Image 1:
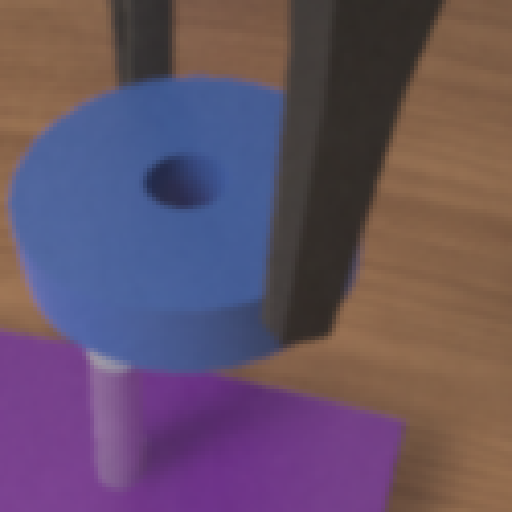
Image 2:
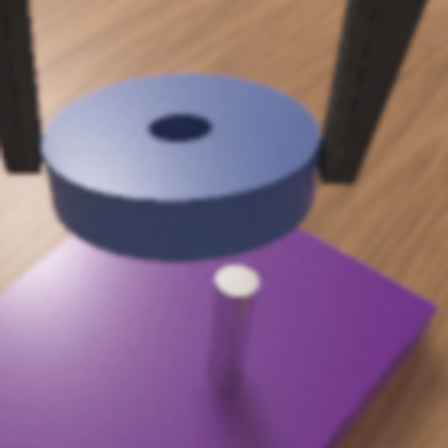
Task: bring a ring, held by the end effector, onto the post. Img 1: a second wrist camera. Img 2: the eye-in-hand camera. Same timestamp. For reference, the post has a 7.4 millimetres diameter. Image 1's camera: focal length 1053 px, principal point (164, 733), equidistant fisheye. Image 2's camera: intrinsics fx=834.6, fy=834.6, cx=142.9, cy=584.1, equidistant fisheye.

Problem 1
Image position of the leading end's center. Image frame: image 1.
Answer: (192, 243)
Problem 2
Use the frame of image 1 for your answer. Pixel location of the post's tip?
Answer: (115, 351)
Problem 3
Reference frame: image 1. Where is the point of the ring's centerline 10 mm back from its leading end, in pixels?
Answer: (186, 181)
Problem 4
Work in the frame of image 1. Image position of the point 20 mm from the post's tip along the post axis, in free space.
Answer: (111, 240)
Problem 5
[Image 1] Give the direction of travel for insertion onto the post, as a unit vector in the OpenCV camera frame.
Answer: [0.00, 0.41, 0.91]
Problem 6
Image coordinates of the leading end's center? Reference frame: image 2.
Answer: (183, 187)
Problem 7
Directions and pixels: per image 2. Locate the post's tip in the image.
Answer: (237, 280)
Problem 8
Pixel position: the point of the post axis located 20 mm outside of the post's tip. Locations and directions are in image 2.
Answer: (248, 192)
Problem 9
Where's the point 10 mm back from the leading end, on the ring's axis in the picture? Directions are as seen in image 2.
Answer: (180, 128)
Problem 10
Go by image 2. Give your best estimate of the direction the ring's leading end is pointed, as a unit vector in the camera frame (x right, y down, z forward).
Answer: [0.07, 0.51, 0.86]
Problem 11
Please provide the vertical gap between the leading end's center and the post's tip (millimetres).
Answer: 26
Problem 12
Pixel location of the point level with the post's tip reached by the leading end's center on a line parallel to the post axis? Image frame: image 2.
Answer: (176, 304)
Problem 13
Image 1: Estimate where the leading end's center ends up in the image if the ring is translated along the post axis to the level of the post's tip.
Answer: (187, 392)
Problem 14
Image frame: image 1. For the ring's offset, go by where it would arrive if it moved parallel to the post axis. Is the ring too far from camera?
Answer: No
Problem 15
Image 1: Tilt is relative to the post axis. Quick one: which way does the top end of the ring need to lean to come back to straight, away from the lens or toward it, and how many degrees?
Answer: Away from the lens, 6.5°
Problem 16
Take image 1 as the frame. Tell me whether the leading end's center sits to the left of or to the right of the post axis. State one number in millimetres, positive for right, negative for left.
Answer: 10
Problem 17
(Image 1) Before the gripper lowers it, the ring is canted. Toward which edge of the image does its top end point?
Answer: Left
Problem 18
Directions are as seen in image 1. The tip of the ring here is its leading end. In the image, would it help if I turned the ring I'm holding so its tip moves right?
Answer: No
